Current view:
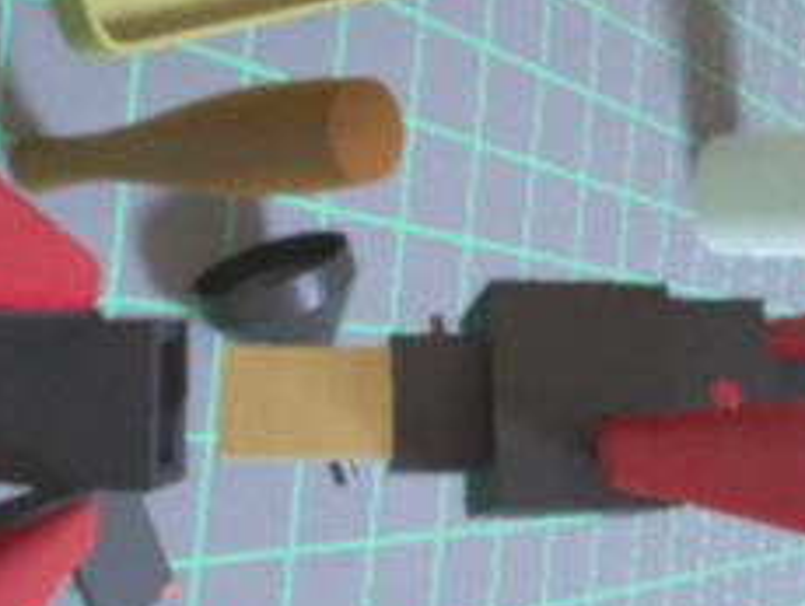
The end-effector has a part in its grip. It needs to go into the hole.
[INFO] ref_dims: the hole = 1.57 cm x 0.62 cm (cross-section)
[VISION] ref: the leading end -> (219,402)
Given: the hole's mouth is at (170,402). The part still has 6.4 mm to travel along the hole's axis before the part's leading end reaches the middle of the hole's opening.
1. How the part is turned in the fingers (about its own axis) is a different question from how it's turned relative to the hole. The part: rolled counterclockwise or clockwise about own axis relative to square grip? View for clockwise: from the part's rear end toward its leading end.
clockwise
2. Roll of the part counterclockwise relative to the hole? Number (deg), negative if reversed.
-14
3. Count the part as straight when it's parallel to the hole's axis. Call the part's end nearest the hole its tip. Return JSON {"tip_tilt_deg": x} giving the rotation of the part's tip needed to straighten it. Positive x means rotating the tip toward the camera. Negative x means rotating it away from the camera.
{"tip_tilt_deg": -17}
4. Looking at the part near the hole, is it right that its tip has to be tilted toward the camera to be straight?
No
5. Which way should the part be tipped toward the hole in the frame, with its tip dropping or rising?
rising
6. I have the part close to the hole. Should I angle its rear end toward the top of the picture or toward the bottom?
Bottom
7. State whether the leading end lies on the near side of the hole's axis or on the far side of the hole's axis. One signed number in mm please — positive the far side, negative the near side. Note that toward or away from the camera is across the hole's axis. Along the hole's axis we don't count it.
0
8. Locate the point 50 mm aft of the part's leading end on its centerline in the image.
(606,405)
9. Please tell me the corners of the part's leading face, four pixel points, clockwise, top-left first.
(220,348), (221,354), (218,457), (217,453)
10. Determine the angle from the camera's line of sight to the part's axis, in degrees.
87 degrees
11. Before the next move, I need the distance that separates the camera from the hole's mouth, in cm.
13.1 cm
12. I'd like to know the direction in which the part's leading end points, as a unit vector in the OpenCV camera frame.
[-0.99, -0.02, -0.13]
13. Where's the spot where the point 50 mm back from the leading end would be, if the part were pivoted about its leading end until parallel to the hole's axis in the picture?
(629,418)
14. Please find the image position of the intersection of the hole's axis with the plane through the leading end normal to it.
(218,404)
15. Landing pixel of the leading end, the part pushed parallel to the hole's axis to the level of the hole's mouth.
(171,401)
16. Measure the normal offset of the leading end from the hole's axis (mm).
0 mm
